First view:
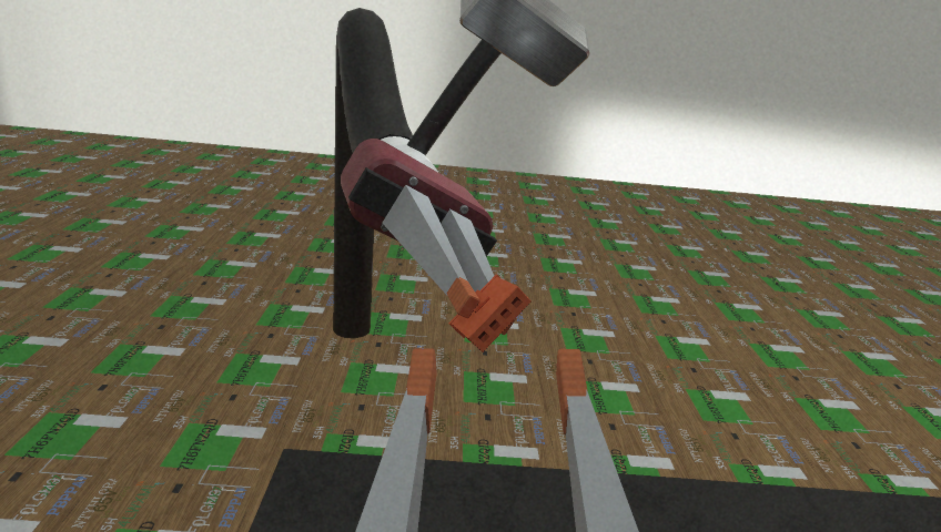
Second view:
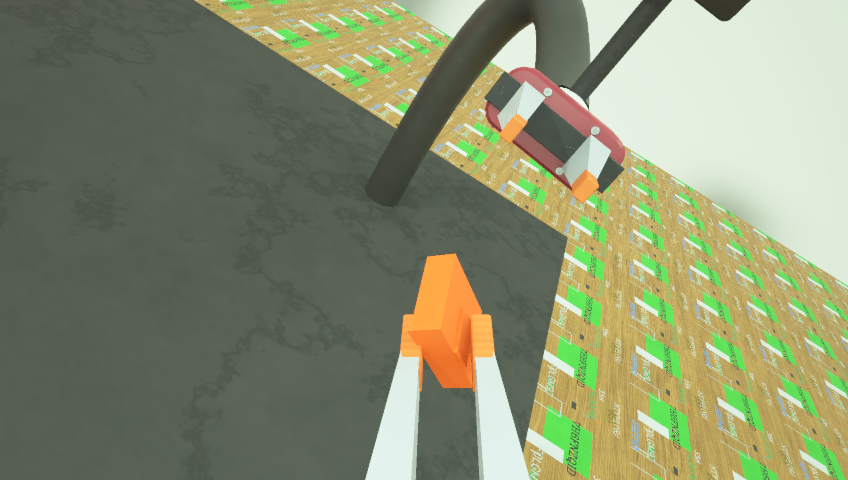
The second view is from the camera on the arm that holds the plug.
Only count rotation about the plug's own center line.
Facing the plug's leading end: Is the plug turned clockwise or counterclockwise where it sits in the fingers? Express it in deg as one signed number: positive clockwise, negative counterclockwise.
19
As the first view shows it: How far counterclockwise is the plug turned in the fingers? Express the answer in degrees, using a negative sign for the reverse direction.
-19
